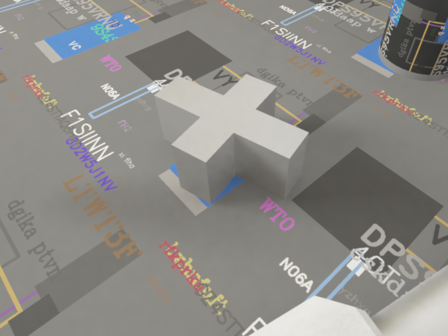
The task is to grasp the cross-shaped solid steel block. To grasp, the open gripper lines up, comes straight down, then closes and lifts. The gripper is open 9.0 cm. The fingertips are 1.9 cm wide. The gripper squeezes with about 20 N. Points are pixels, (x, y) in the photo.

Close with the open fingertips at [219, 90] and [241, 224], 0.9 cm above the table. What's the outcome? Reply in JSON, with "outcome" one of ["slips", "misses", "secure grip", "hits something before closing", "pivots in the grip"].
{"outcome": "secure grip"}
